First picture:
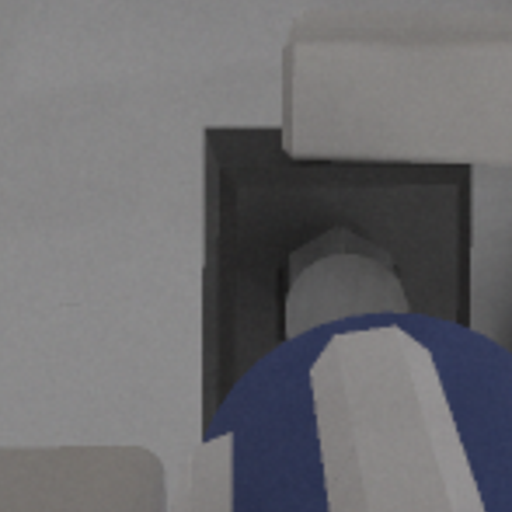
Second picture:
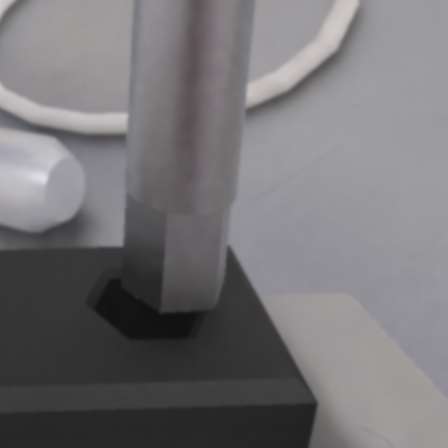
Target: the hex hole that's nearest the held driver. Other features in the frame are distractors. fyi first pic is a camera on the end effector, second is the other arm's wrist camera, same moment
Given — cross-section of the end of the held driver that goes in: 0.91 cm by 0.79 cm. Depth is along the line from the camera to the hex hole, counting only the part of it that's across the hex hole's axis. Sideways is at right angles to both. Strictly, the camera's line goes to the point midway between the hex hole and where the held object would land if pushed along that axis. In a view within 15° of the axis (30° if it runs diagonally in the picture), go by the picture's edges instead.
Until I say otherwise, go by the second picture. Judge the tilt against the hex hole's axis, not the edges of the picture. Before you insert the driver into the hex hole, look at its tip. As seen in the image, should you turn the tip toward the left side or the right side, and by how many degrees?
The left side, 2 degrees
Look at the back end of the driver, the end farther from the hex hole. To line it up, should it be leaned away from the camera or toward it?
Toward it
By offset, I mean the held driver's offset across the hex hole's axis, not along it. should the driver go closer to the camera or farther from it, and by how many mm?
closer to the camera, 1 mm
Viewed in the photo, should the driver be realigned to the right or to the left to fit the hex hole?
Left
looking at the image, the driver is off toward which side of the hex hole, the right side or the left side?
the right side
